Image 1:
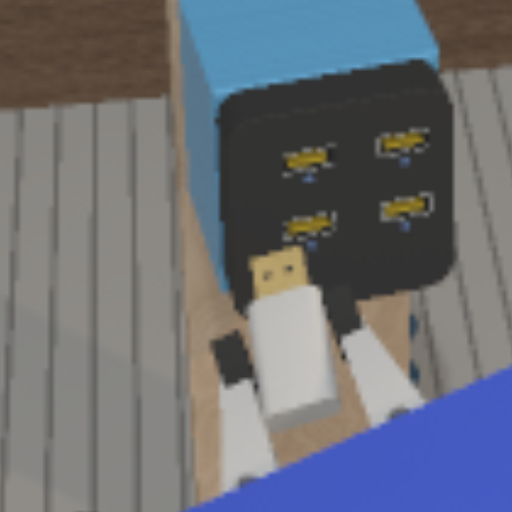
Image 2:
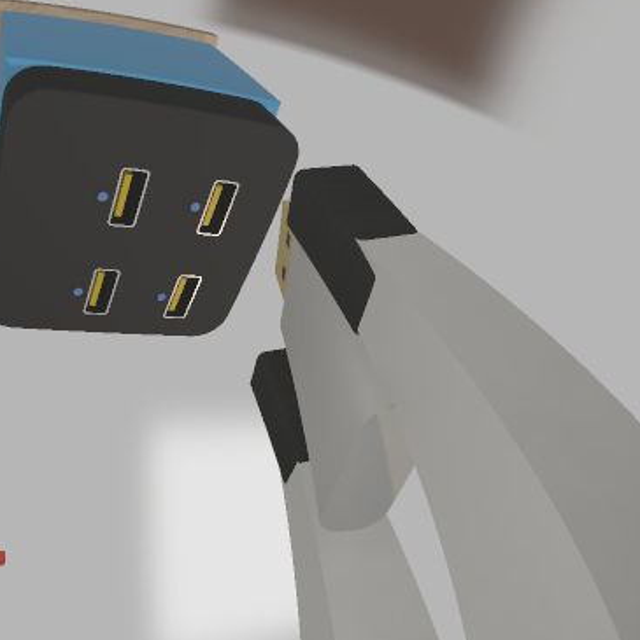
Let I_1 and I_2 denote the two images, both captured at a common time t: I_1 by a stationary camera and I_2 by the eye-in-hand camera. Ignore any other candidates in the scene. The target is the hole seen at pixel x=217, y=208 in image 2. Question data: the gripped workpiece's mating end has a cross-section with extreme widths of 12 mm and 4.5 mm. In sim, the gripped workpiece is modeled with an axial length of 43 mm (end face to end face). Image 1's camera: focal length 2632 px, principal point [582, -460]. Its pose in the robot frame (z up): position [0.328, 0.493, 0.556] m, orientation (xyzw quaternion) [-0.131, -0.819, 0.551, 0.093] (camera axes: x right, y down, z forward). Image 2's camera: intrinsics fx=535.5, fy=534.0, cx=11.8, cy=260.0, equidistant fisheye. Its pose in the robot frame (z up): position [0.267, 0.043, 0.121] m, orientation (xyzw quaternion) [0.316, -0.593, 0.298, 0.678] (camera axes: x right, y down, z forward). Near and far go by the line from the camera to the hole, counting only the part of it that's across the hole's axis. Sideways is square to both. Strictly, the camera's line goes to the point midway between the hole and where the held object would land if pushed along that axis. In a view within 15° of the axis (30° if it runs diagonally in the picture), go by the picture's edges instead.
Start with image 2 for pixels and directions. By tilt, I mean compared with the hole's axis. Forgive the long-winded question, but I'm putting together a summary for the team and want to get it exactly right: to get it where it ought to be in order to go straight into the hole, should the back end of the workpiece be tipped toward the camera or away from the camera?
Away
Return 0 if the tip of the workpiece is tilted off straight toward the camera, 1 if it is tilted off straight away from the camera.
1
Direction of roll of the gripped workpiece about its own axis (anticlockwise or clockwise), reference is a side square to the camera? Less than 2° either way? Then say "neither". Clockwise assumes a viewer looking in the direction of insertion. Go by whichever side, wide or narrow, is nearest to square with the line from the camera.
clockwise
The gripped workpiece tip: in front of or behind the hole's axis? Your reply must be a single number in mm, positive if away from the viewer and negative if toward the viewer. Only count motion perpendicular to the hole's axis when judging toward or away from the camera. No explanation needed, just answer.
-12.2
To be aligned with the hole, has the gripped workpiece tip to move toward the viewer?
no
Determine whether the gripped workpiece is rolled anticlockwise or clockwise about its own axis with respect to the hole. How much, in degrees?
anticlockwise, 15°
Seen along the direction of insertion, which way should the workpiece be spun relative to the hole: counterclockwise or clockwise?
It should be spun clockwise.
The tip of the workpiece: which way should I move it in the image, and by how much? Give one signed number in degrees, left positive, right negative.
7°
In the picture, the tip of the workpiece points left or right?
right
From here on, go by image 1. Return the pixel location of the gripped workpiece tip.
[277, 257]
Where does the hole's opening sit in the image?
[308, 160]
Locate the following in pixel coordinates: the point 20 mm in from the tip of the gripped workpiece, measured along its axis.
[288, 329]
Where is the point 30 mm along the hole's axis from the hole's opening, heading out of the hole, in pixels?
[337, 232]
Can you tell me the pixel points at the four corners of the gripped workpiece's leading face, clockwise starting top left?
[250, 259], [299, 244], [304, 255], [255, 270]
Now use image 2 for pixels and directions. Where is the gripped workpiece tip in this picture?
[293, 237]
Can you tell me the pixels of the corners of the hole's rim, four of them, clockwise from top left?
[216, 181], [237, 184], [218, 234], [197, 232]
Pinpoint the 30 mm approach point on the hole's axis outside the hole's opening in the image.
[274, 310]
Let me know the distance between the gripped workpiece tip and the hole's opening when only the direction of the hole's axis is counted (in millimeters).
30.0 mm
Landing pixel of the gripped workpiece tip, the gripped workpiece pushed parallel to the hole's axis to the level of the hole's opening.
[223, 143]
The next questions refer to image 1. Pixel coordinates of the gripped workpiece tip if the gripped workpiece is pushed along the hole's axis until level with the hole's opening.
[251, 183]
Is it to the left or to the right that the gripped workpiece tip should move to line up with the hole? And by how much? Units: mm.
right, 14.8 mm
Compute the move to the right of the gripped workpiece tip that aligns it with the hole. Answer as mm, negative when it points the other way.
14.8
